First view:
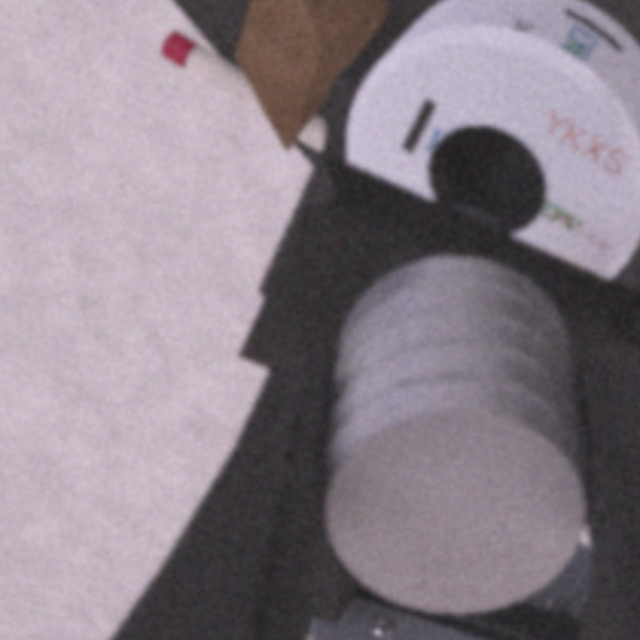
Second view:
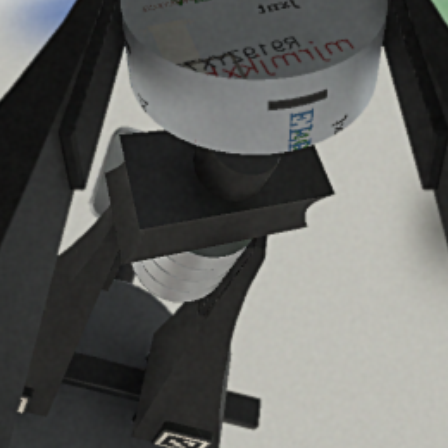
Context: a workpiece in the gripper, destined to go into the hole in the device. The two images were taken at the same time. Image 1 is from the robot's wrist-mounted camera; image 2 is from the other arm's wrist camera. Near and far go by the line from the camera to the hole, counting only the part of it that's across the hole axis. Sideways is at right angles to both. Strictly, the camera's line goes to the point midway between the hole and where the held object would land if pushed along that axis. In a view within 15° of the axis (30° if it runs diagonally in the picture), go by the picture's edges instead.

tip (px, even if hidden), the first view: (453, 259)
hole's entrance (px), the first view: (486, 181)
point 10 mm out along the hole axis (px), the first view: (463, 217)
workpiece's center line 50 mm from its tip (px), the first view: (455, 491)
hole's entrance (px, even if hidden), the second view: (255, 66)
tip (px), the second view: (245, 140)
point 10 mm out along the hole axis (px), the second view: (254, 104)
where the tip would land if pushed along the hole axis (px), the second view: (245, 67)
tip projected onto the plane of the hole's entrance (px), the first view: (498, 187)
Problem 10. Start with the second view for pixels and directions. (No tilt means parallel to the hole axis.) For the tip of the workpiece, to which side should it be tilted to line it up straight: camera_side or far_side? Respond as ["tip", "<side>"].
["tip", "far_side"]
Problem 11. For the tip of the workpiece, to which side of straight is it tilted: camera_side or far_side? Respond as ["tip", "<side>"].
["tip", "camera_side"]
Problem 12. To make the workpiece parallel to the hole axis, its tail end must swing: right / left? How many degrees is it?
right, 19°
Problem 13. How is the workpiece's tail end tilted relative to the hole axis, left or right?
left
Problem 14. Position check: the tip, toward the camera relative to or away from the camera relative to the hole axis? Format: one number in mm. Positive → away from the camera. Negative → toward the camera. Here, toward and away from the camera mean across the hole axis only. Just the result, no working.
-0.5
